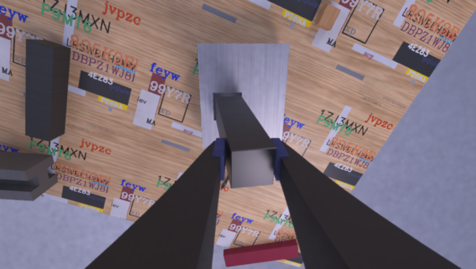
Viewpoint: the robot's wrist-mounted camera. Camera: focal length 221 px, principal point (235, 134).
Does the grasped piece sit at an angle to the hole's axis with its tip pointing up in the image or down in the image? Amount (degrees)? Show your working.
Tip at (228, 108)
50 mm back along its center line: (236, 129)
If it were straight, that would be at (228, 124)
The difference has a component of 4.8 px down in the image
At about 1.2 px/mm, that's 4.8 / 1.2 = 4.0 mm
Its tail end leans asin(4.0 / 50) = 5° that way, so its tip points up in the image
So: 5° up

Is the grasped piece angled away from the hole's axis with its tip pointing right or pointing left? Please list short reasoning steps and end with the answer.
Tip at (228, 108)
50 mm back along its center line: (236, 129)
If it were straight, that would be at (228, 124)
The difference has a component of 8.4 px right
At about 1.27 px/mm, that's 8.4 / 1.27 = 6.6 mm
Its tail end leans asin(6.6 / 50) = 8° that way, so its tip points left
So: left

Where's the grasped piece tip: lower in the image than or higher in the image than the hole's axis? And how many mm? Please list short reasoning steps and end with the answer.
Tip at (228, 108), hole at (227, 106)
Gap along the axis ≈ 7.3 mm
Pushed straight in, it lands at (228, 107)
Its miss has a component of 0.3 px down in the image
Scale that way ≈ 0.95 px/mm
Offset = 0.3 / 0.95 = 0.3 mm
So: 0.3 mm lower

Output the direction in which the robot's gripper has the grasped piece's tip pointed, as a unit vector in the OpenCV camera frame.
[-0.16, -0.42, 0.89]

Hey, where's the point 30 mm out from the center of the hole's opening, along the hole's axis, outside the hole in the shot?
(227, 114)

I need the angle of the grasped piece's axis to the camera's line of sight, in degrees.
20

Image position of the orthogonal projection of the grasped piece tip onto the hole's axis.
(227, 108)
